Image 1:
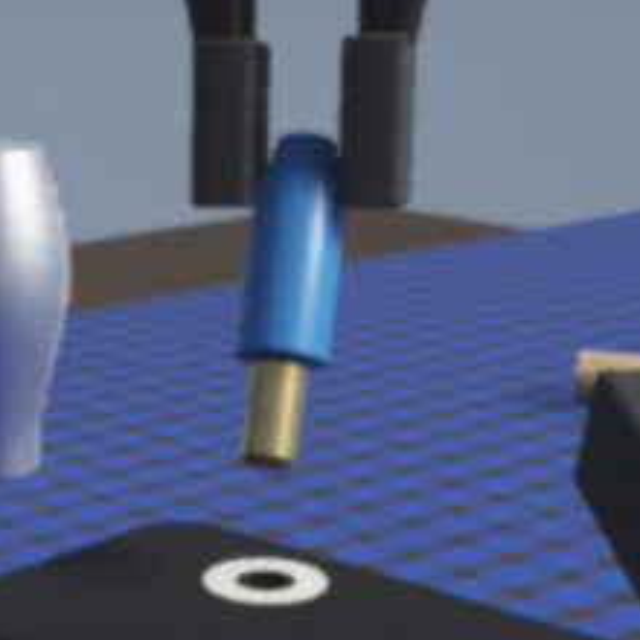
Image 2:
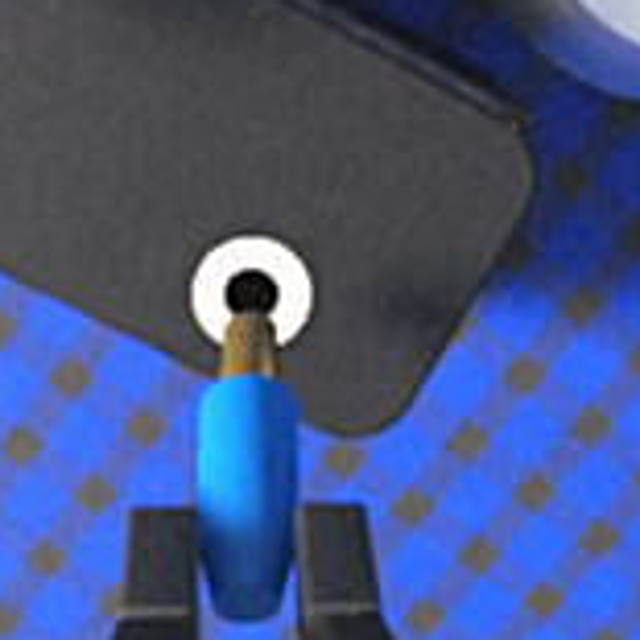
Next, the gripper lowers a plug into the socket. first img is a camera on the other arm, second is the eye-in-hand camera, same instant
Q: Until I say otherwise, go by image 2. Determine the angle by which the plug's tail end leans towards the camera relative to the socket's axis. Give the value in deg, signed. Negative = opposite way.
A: -28
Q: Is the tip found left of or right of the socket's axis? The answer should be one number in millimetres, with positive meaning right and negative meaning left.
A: 0.0
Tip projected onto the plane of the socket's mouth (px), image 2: x=251, y=293
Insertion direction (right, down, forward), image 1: [0.04, 0.95, 0.31]
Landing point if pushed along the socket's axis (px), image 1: x=264, y=581
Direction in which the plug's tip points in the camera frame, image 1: [-0.14, 0.98, -0.14]
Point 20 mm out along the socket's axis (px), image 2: x=250, y=351
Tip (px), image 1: x=267, y=468
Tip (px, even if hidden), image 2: x=251, y=325
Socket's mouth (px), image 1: x=265, y=580
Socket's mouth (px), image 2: x=251, y=294
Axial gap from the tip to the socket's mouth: 11.9 mm
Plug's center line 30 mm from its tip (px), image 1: x=302, y=176
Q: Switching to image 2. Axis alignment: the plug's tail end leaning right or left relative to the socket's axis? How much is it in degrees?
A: 0°
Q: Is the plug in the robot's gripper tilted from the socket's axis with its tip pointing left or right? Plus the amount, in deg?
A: 0°
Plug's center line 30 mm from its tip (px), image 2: x=246, y=570
